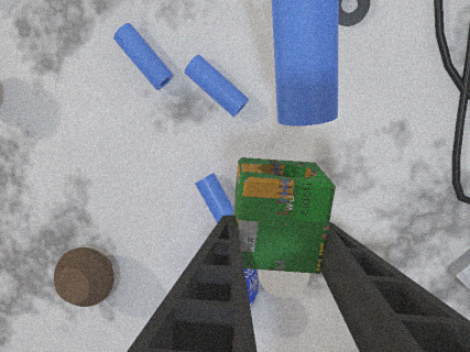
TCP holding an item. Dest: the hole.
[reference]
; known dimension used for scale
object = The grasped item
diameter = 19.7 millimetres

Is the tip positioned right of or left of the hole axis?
Right
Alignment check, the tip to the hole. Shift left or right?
Left
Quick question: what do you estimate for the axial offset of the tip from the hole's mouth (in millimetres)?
17 mm
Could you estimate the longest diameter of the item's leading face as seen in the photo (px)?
61 px
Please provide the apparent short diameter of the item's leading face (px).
13 px
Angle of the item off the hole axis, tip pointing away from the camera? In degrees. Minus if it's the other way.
6
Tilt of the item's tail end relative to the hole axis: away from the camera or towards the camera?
Towards
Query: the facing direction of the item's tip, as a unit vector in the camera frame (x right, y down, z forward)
[0.12, 0.88, 0.45]
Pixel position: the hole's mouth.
(287, 170)
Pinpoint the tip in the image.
(307, 118)
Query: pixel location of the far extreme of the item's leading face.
(307, 112)
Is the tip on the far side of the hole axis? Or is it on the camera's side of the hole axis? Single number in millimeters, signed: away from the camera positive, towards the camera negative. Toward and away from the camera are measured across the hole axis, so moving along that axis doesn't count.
2
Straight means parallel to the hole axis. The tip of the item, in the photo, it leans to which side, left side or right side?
right
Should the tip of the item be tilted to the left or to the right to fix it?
The tip should be tilted to the left.
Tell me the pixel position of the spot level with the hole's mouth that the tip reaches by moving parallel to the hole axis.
(299, 170)
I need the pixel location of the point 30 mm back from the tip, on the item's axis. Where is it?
(305, 19)
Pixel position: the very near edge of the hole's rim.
(285, 176)
